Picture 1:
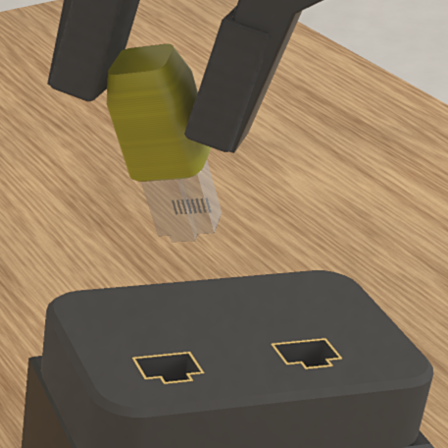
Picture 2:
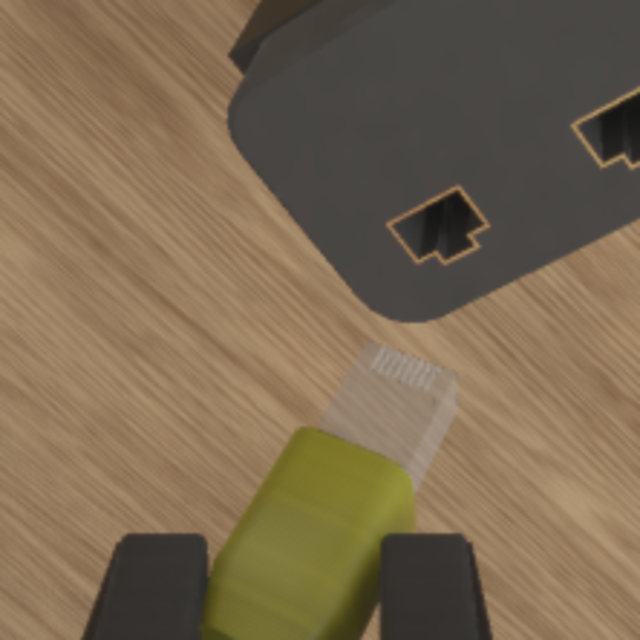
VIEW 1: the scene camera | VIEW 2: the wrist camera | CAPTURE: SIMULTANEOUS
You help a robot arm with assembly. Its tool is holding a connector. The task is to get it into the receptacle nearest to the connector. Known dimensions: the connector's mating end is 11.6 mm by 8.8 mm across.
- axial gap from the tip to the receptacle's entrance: 32.7 mm
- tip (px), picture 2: [413, 372]
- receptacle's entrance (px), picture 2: [437, 224]
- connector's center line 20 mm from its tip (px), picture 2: [335, 513]
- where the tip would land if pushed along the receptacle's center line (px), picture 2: [439, 219]

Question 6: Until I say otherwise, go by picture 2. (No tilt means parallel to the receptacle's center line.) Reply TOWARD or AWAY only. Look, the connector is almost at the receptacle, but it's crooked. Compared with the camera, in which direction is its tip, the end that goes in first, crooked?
TOWARD

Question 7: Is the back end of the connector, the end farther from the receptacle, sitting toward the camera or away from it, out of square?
Away from it
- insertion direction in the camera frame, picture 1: [-0.06, 0.87, 0.49]
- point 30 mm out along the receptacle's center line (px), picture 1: [185, 239]

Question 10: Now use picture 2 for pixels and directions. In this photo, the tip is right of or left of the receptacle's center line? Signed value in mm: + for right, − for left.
+0.2
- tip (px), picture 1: [190, 225]
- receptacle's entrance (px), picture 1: [167, 365]
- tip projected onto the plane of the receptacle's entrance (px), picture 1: [170, 363]

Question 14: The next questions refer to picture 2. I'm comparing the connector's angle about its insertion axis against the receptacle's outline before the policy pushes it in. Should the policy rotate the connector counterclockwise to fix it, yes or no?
Yes.

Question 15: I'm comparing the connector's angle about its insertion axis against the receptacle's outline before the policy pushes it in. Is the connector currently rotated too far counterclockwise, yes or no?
No.

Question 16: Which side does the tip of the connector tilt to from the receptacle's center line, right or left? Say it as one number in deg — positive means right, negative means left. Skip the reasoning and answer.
+16.7

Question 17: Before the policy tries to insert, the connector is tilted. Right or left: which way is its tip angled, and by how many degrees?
Right, 16.7 degrees

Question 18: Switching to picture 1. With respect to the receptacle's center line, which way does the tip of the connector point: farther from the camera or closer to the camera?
farther

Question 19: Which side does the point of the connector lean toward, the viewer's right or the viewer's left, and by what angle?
The viewer's right, 20.3°

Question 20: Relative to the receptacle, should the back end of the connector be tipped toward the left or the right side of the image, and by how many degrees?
Toward the right side, 20.3 degrees
